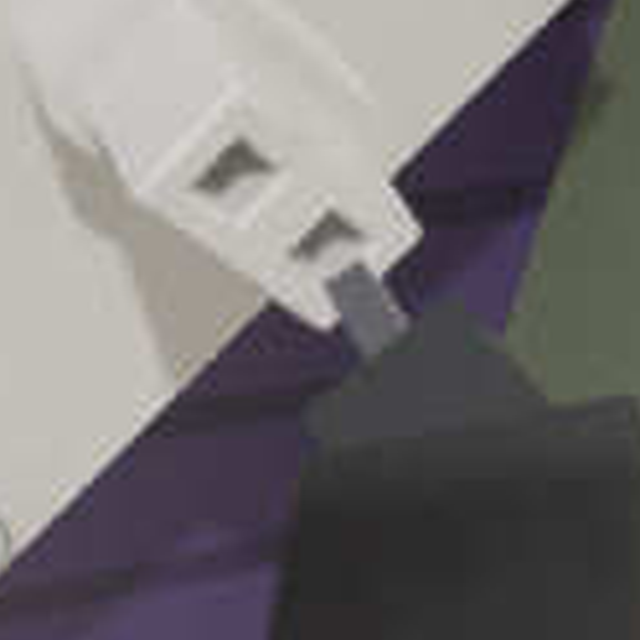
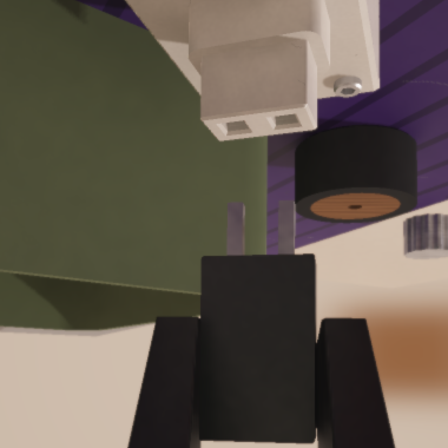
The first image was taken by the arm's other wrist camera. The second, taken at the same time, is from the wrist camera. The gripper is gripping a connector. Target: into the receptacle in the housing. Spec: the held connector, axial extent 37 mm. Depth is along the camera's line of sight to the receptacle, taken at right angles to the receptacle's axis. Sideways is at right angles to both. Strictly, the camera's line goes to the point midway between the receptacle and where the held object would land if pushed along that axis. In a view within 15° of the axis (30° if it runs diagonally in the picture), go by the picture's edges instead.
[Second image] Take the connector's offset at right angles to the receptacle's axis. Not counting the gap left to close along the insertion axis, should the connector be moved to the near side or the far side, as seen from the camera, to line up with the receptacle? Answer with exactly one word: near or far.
near
